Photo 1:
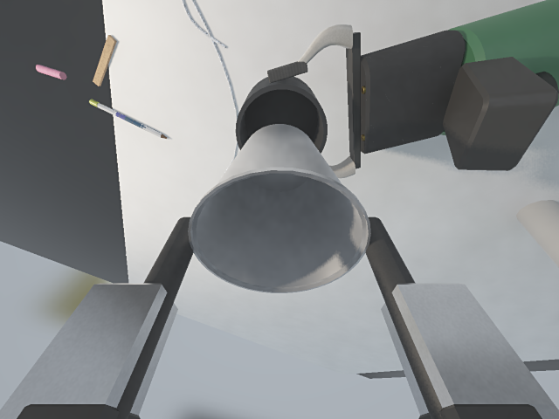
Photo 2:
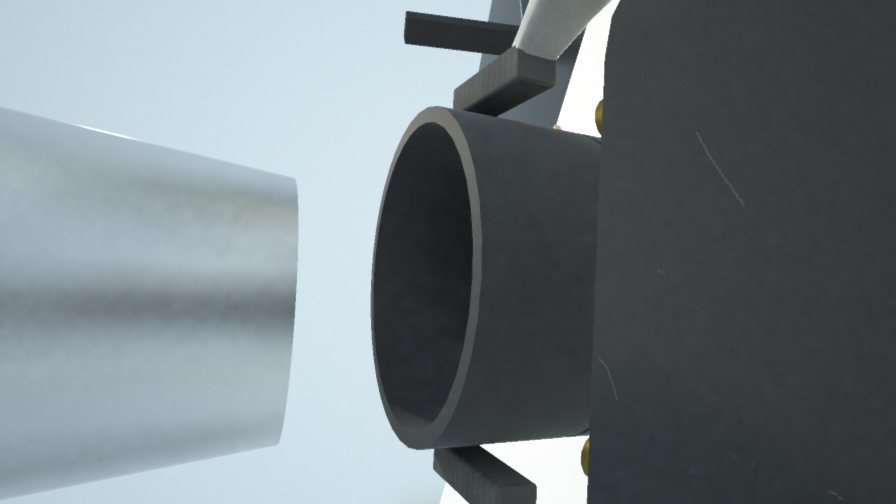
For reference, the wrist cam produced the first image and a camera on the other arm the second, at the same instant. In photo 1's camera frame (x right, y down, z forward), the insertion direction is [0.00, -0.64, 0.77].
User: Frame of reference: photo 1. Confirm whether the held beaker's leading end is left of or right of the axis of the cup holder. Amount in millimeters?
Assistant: left, 1.7 mm
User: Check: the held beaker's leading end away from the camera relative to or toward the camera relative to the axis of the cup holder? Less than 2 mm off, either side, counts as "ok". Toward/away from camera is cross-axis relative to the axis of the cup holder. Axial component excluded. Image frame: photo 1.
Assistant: away
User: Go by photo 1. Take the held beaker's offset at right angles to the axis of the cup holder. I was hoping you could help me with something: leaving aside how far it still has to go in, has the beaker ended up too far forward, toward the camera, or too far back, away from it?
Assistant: back
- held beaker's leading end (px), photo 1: (279, 161)
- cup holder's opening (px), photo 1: (281, 136)
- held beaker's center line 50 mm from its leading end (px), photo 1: (279, 206)
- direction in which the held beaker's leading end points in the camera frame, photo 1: [0.00, -0.64, 0.77]
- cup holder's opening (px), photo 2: (409, 274)
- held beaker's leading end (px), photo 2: (283, 307)
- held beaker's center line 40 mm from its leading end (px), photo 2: (39, 300)
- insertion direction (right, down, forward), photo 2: [0.93, 0.07, 0.37]
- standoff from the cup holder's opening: 25.1 mm
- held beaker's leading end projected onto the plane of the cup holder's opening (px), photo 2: (402, 310)
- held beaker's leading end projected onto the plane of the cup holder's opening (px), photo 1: (279, 147)
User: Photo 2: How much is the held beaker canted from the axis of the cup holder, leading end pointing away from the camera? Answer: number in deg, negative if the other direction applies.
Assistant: 0.0
